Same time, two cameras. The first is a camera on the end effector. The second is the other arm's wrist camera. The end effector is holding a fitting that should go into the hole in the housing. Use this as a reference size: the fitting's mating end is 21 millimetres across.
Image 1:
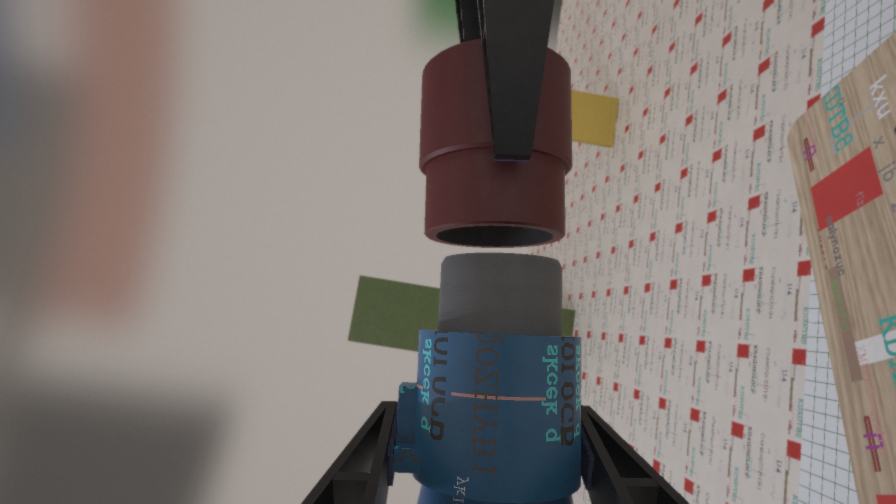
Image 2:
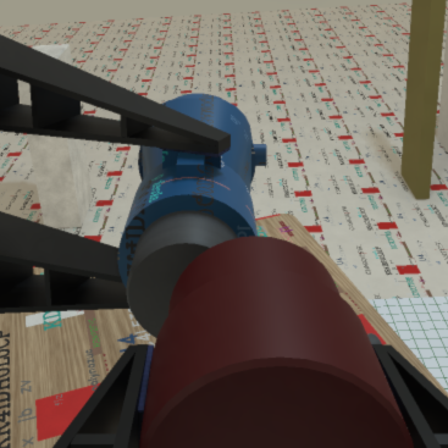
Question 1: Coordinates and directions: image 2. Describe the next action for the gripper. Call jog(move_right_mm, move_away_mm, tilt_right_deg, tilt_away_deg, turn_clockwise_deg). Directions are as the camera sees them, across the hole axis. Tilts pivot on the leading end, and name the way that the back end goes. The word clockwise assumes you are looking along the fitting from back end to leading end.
jog(11.3, 0.1, 0, 1, 0)
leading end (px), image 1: (501, 260)
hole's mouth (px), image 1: (494, 237)
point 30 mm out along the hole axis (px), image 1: (492, 392)
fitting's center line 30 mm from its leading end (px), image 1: (496, 439)
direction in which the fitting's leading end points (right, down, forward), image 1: [0.04, -0.99, 0.15]
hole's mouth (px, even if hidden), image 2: (254, 314)
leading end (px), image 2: (186, 295)
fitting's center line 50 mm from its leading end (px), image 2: (194, 189)
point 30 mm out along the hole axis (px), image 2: (244, 236)
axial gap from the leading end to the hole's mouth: 6.2 mm
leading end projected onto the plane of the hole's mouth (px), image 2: (185, 315)
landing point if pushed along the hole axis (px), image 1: (501, 226)
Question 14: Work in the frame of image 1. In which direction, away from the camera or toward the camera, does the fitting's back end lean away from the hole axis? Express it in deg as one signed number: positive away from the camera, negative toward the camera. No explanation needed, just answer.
0
